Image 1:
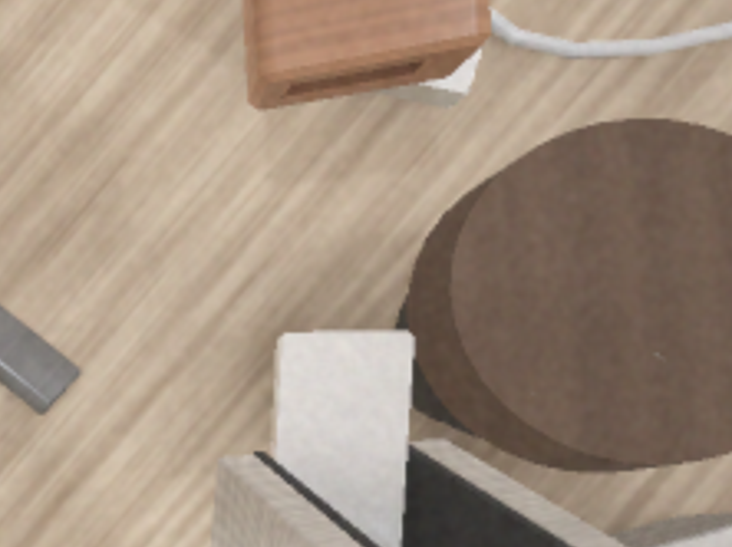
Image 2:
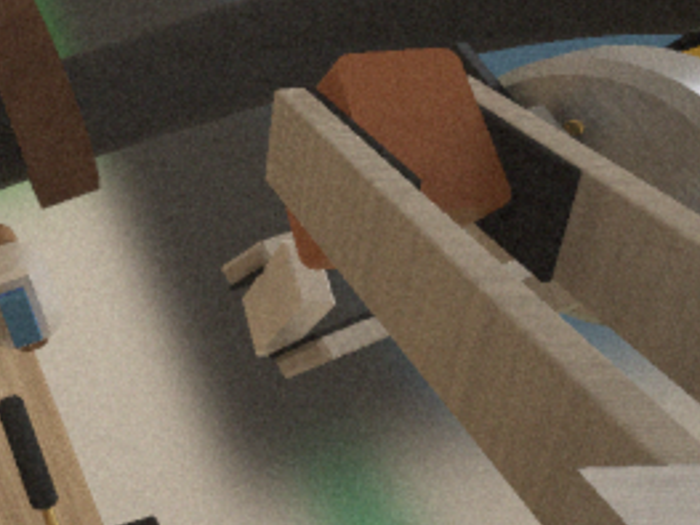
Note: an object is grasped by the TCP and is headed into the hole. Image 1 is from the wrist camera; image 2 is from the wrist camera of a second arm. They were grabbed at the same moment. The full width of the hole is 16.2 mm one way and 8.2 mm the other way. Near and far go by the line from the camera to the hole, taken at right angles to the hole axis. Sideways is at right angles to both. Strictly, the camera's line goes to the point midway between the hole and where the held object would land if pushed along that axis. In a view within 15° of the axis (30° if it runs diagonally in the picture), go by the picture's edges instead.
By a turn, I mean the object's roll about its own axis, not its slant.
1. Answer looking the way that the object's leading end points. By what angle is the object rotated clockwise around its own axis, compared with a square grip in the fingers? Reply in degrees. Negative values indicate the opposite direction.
-19
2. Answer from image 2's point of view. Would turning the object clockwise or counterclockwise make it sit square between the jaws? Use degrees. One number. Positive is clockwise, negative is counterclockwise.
-19
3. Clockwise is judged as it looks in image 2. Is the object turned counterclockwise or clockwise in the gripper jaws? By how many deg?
19° clockwise
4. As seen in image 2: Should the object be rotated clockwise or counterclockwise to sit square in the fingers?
Counterclockwise
